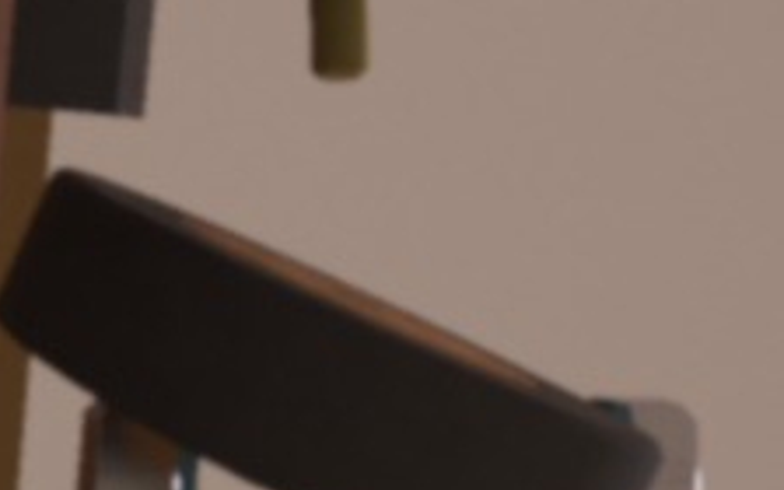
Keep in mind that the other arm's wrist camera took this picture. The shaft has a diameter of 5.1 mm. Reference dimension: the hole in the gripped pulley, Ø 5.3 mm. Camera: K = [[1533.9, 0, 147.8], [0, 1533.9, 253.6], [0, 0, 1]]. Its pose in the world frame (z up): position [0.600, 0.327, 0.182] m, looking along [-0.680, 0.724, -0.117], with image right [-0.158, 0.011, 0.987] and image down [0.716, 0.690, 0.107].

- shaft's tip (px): (339, 76)
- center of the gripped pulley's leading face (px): (354, 298)
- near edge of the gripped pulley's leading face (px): (334, 308)
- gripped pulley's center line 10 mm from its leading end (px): (302, 409)
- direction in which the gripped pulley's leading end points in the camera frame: [0.42, -0.91, -0.07]
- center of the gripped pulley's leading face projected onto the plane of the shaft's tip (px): (351, 65)
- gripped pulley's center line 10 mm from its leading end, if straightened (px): (356, 422)

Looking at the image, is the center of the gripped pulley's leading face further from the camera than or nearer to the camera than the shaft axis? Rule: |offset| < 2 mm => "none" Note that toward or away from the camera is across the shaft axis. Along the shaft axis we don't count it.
nearer

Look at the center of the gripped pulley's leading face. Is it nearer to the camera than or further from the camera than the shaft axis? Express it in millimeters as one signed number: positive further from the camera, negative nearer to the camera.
-4

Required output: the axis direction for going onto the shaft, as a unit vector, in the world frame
[-0.79, -0.60, -0.12]

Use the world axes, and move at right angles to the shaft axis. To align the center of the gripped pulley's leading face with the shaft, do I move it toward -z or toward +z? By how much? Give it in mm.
1 mm -z

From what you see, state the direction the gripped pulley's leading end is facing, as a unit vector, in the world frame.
[-0.67, -0.67, 0.32]

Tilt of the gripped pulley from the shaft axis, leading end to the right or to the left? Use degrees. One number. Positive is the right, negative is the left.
26

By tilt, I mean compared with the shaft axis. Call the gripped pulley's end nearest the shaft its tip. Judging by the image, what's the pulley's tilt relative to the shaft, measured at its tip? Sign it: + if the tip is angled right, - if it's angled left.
26°

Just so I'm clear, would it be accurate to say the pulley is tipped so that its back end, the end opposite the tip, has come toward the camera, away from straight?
No

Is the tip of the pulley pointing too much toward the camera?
Yes
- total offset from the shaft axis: 4 mm
